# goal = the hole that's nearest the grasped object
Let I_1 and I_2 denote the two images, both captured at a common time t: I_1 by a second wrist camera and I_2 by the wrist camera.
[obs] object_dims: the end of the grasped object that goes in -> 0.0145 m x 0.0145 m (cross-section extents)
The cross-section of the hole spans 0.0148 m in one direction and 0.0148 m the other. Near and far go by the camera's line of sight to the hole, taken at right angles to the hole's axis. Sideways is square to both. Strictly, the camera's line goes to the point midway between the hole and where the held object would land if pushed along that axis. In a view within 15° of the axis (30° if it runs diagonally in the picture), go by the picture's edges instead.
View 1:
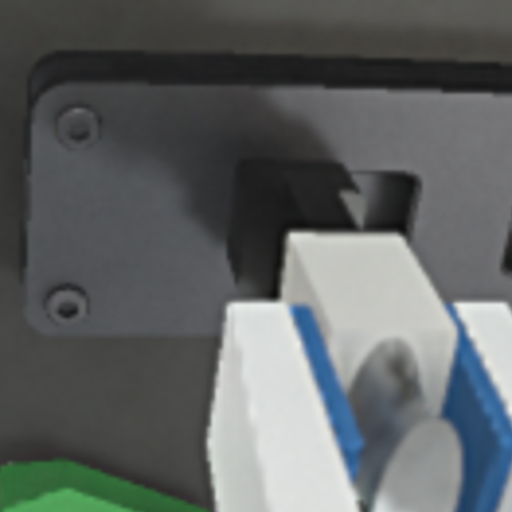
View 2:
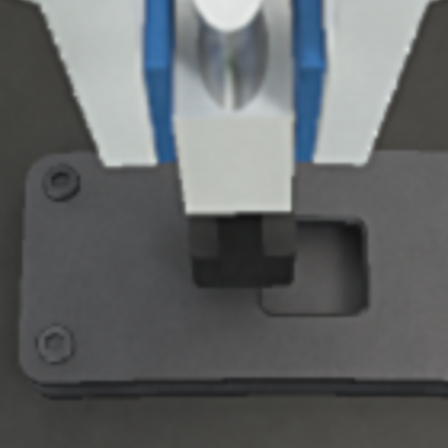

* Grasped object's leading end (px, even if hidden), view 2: (243, 245)
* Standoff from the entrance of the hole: 1.0 mm
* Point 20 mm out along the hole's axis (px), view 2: (322, 209)
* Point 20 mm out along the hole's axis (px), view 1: (397, 312)
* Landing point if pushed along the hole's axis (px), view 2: (243, 248)
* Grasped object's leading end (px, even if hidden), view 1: (285, 210)
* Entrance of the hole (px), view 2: (313, 264)

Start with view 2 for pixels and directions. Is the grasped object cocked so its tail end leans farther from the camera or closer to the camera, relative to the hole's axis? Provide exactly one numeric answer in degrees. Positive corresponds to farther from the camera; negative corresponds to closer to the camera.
5

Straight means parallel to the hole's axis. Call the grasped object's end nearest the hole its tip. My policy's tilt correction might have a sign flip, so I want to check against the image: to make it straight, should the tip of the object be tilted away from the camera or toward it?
The tip should be tilted away from the camera.
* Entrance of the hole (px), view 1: (355, 225)
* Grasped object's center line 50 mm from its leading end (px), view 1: (384, 429)
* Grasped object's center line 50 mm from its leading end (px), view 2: (232, 33)
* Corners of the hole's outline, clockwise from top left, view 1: (308, 174), (419, 176), (399, 273), (293, 273)

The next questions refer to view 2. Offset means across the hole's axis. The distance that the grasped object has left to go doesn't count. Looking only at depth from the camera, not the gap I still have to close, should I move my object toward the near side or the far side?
Toward the near side.

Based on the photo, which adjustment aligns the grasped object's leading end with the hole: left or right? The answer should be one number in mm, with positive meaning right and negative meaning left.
10.3

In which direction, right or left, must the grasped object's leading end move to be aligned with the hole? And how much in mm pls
Right, 10.3 mm

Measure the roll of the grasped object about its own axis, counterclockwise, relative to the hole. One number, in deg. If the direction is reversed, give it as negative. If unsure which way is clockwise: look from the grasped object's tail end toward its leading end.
0
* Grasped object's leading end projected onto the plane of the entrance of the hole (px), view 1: (283, 207)
